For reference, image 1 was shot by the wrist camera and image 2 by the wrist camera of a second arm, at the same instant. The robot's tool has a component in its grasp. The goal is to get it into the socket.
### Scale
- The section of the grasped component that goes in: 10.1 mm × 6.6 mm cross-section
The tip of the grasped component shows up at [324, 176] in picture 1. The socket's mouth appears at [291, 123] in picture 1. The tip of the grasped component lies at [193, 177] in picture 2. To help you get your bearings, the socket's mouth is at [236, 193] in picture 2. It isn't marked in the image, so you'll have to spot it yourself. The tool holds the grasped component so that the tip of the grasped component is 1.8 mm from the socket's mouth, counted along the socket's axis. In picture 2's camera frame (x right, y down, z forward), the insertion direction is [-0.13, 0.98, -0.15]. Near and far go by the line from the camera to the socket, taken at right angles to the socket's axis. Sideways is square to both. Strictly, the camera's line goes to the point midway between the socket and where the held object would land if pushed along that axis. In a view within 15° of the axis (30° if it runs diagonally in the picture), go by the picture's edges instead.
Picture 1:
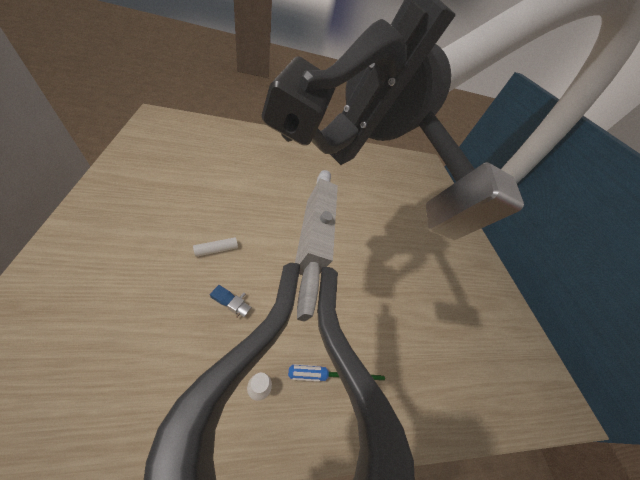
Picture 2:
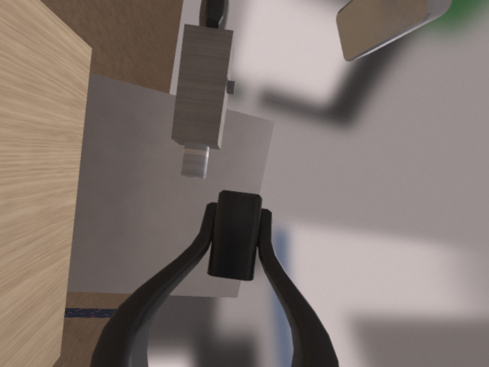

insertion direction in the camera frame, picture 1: [0.20, -0.76, 0.62]
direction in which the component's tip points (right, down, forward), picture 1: [0.10, -0.81, 0.58]
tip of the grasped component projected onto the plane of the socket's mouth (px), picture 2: [192, 181]
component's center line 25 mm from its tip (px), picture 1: [319, 208]

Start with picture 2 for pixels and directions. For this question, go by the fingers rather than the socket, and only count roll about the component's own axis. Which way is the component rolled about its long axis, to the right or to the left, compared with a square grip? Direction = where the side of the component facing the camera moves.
left
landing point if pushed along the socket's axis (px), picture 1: [324, 174]

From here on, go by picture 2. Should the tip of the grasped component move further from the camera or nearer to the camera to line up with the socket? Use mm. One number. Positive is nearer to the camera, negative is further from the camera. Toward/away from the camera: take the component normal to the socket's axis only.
-25

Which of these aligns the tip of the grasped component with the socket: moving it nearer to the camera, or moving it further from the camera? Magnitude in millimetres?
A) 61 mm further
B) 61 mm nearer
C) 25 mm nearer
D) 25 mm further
D

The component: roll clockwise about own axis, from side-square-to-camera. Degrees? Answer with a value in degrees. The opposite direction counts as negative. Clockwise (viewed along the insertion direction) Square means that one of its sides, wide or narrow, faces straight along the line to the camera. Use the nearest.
15

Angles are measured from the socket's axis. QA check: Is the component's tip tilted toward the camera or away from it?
The tip is tilted 6° away from the camera.
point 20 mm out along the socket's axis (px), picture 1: [279, 144]
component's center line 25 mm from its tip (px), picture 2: [200, 118]

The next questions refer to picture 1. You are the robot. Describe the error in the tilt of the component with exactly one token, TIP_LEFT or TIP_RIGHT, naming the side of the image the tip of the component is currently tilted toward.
TIP_LEFT

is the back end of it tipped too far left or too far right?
right
